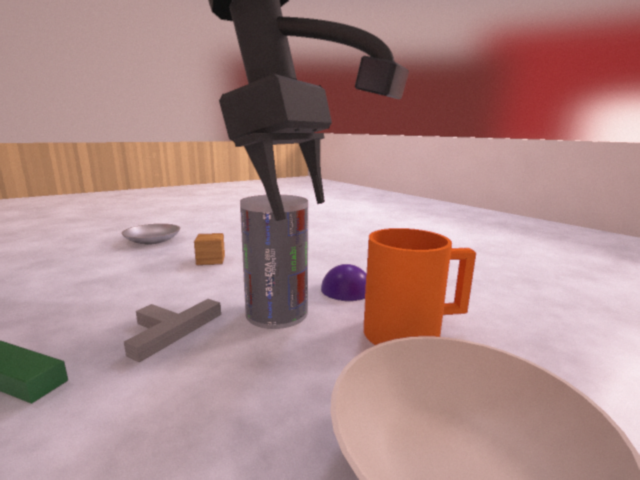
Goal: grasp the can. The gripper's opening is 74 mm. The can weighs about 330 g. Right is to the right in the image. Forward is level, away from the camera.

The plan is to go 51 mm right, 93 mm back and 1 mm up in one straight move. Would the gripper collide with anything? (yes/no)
no
